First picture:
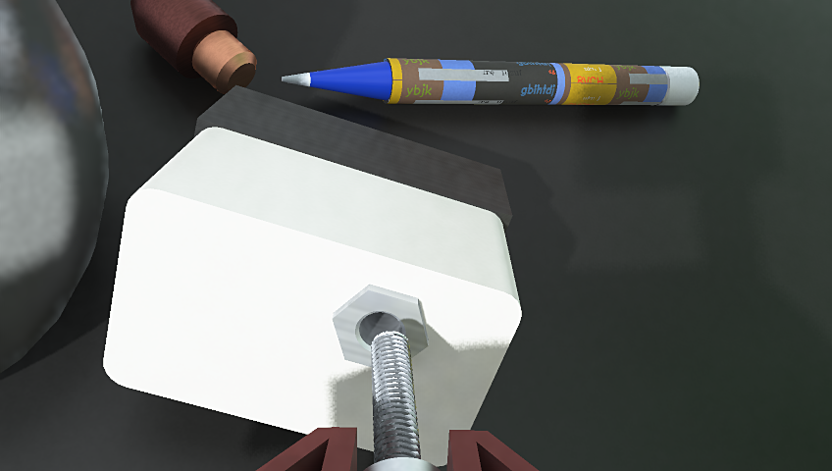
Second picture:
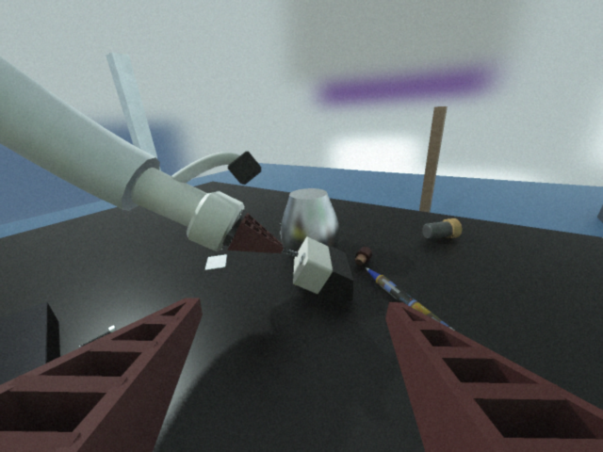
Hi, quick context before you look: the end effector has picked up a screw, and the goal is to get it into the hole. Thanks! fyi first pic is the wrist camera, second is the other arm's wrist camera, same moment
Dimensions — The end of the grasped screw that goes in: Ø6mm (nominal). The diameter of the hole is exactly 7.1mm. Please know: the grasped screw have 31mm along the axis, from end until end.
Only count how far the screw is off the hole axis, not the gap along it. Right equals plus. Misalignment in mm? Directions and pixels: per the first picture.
1.8 mm
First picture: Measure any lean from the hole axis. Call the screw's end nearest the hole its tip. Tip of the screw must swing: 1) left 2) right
2
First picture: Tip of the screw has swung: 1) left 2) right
1
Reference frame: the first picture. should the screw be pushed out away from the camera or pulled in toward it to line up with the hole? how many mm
pushed out away from the camera, 2.8 mm
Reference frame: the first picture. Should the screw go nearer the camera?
No
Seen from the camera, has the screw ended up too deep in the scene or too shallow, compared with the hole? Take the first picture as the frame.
Too shallow
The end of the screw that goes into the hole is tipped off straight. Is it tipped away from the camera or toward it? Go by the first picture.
toward
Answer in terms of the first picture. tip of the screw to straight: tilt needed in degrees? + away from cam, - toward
+5°
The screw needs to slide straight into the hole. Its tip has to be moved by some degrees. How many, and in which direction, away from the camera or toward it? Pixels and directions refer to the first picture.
5 degrees, away from the camera.
